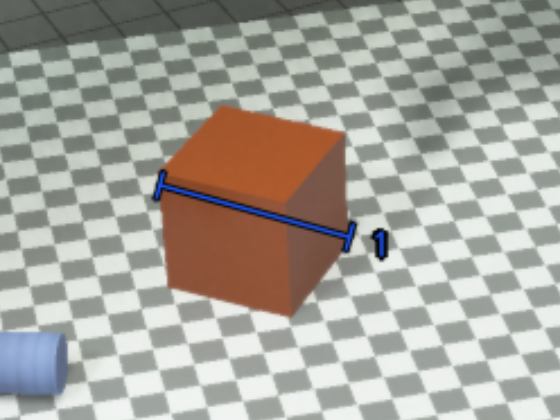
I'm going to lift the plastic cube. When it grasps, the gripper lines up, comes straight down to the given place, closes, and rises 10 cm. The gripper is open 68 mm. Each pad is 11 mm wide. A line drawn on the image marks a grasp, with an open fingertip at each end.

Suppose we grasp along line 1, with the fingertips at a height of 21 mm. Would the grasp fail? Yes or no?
No
